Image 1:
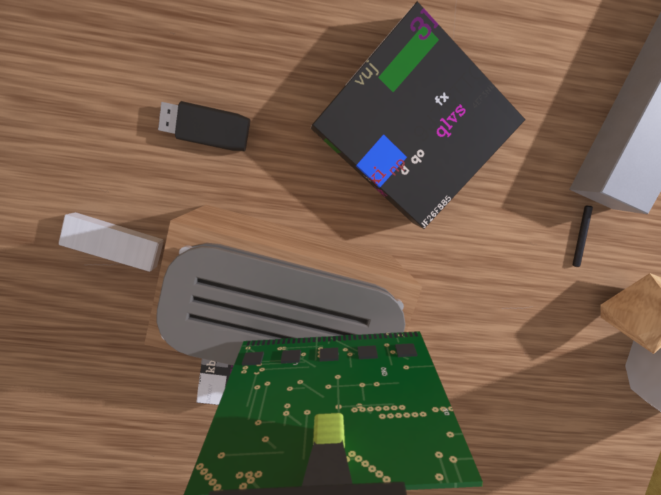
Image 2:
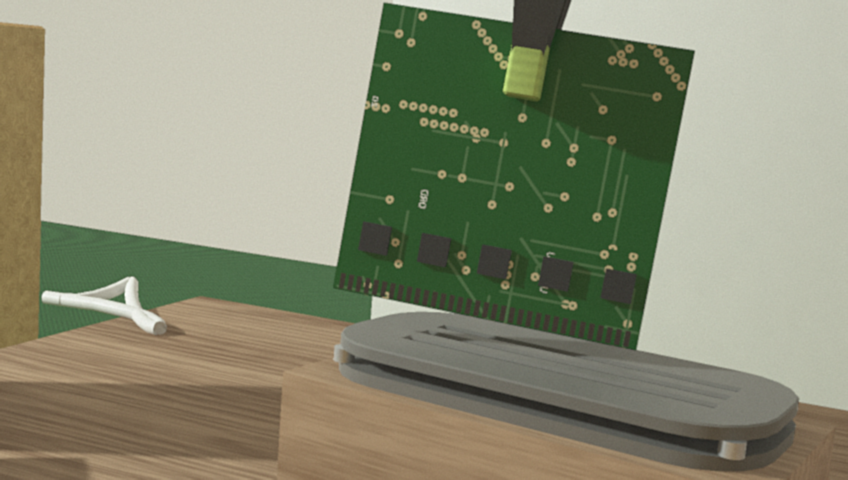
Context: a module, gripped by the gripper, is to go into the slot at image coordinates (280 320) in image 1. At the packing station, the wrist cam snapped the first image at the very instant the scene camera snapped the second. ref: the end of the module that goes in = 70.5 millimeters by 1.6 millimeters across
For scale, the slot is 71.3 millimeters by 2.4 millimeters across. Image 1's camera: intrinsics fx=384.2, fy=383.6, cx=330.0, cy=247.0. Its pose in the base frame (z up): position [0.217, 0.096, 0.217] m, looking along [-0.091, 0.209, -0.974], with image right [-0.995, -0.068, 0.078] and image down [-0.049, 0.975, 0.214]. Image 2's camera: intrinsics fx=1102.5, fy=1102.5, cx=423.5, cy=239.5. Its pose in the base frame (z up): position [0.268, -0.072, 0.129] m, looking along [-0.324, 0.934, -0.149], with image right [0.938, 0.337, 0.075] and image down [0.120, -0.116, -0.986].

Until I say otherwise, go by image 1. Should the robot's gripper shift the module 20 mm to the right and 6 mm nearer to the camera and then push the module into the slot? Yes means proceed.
No. That move goes the wrong way. Swing the module's tail end 5° to the right and 6° nearer to the camera, pivoting on its leading end. Turn it 20° clockwise, as seen from its tail end. Shift the module 20 mm to the left and 6 mm nearer to the camera. Then slide it straight in.
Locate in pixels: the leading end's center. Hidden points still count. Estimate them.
(331, 337)
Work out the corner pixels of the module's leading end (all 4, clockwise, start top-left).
(246, 340), (416, 331), (416, 334), (247, 343)
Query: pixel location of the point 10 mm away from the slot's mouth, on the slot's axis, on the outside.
(278, 330)
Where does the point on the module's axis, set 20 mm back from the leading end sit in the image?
(331, 368)
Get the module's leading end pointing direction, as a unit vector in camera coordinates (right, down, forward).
[0.00, -0.32, 0.95]
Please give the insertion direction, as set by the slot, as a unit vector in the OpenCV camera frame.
[-0.08, -0.21, 0.97]
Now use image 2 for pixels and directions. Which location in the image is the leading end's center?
(481, 318)
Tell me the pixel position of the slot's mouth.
(564, 362)
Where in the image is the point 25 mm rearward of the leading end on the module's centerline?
(501, 210)
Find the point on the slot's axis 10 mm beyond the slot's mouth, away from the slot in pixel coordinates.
(568, 317)
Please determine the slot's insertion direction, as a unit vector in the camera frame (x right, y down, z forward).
[-0.07, 0.99, 0.15]
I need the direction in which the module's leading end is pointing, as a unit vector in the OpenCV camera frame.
[-0.18, 0.98, 0.06]
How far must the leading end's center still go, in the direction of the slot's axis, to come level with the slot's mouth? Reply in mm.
6 mm
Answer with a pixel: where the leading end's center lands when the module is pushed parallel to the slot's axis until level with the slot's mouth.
(478, 343)
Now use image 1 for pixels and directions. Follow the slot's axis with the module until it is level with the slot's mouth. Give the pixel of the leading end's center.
(330, 331)
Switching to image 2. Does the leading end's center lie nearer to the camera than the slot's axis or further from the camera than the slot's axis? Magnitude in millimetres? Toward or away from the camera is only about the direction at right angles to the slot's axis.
9 mm further
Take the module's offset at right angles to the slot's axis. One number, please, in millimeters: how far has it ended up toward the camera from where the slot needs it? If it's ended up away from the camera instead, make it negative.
-9 mm
